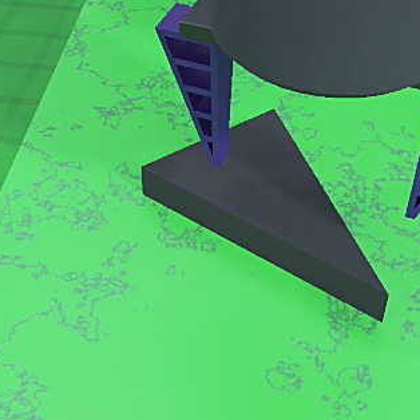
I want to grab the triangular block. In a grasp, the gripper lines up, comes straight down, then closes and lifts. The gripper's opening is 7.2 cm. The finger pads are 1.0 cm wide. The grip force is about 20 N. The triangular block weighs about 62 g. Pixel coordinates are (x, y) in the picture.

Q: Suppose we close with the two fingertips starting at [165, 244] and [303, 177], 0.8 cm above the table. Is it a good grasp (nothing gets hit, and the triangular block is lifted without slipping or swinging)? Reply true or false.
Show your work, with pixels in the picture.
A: Way in: a finger hits the triangular block at [303, 156].
Answer: false
